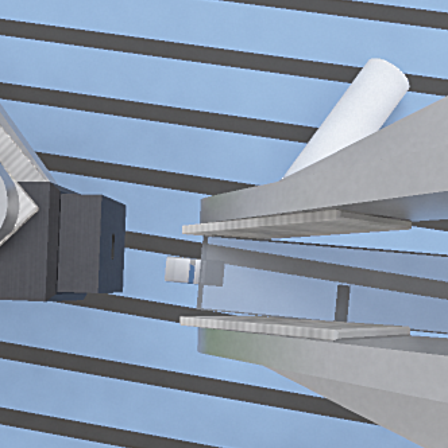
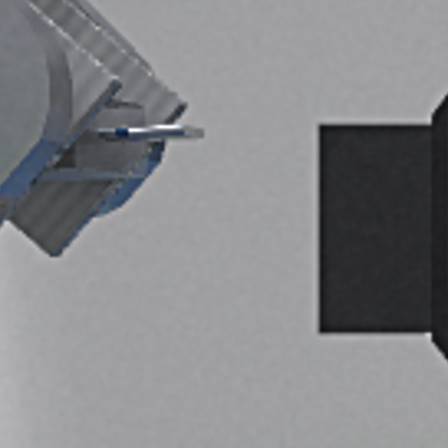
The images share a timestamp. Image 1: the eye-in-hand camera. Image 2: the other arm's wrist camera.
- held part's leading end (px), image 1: (166, 268)
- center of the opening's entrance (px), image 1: (112, 246)
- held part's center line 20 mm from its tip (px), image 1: (308, 281)
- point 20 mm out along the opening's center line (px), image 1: (242, 250)
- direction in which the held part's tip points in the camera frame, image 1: [-0.99, -0.09, 0.12]
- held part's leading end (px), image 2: (194, 132)
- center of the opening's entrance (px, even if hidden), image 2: (346, 231)
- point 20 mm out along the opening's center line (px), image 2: (9, 232)
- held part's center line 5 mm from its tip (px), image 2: (114, 135)
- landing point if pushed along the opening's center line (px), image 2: (358, 131)
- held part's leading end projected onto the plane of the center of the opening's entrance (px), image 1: (97, 266)
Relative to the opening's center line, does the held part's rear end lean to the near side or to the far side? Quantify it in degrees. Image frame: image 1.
2° to the far side
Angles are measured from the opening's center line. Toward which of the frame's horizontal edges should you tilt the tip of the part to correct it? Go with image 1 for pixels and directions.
Toward the bottom edge
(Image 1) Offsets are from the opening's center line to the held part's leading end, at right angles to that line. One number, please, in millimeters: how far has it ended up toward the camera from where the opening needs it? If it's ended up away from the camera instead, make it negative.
+6.3 mm
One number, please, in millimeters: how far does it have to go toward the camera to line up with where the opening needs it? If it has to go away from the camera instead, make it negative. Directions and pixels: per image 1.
-6.3 mm
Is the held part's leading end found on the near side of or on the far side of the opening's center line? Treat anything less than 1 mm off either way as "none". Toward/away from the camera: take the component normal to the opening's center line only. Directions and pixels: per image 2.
far side
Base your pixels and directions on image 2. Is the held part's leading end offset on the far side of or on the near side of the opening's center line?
far side
